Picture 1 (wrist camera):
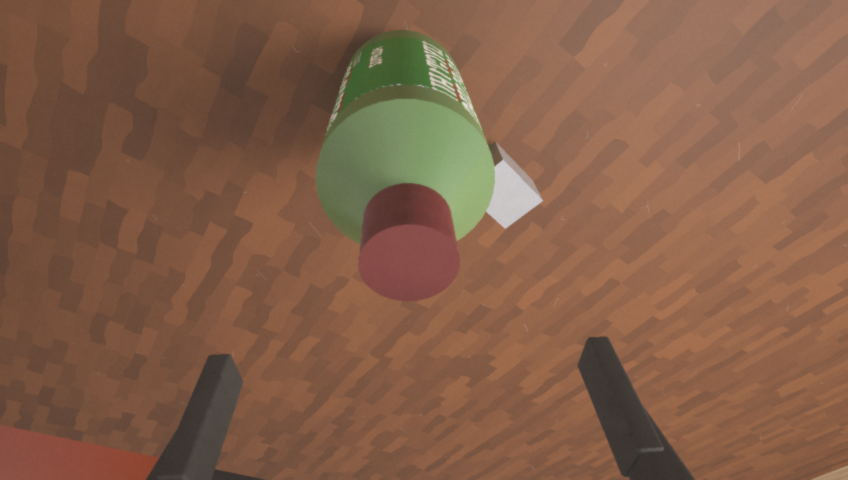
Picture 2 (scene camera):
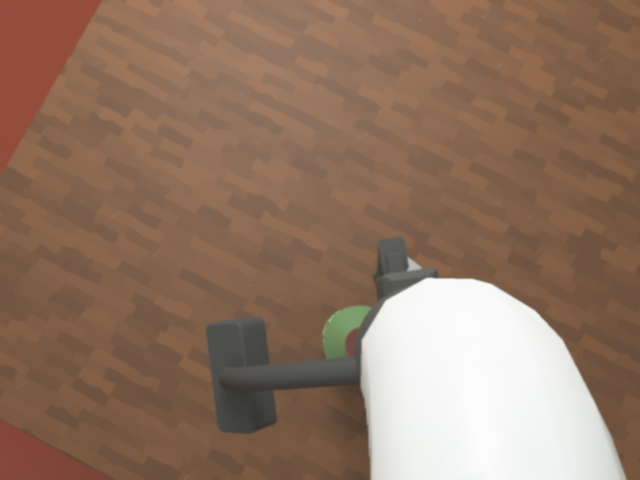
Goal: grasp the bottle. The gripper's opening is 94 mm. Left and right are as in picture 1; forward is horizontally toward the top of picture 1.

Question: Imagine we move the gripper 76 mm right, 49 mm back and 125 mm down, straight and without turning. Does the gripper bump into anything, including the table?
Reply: No.
